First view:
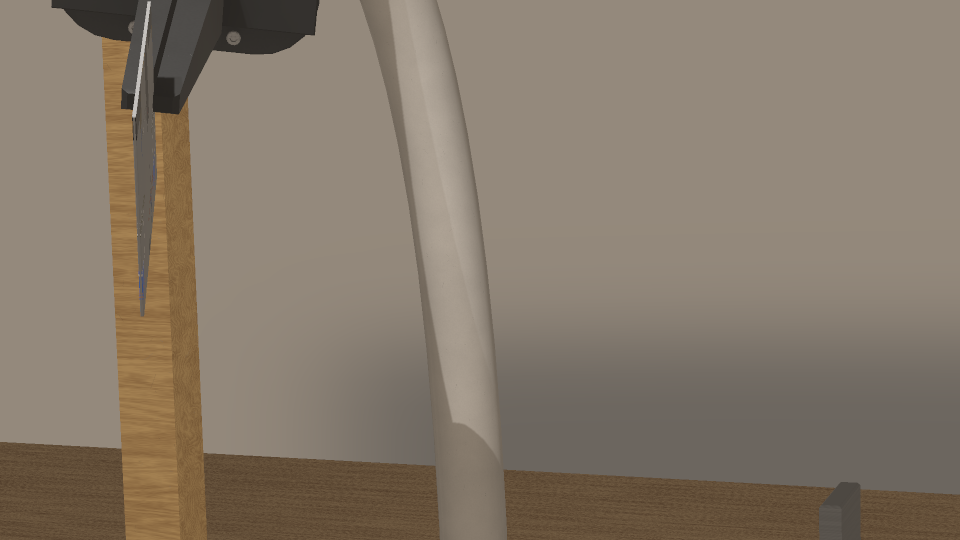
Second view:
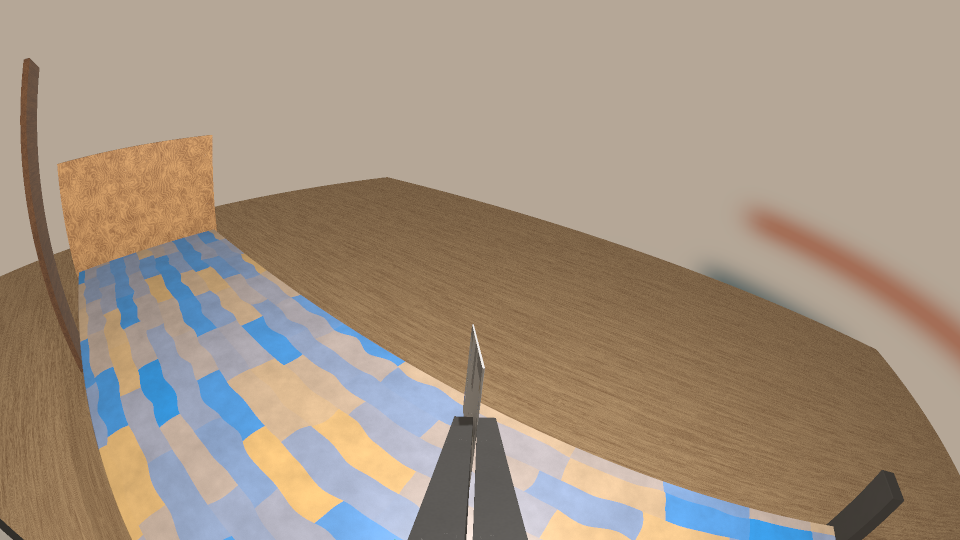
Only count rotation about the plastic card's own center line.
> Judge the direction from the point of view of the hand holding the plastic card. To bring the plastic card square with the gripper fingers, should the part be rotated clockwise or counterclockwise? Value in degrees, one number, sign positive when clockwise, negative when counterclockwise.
-4.3

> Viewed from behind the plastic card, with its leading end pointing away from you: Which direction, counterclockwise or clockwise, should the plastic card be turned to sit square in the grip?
Counterclockwise

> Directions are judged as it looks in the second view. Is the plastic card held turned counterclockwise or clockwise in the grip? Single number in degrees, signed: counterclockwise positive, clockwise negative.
-4.3

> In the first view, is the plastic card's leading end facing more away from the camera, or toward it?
Toward

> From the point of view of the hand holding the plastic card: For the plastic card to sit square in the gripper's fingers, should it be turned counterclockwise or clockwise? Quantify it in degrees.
4.3 degrees counterclockwise
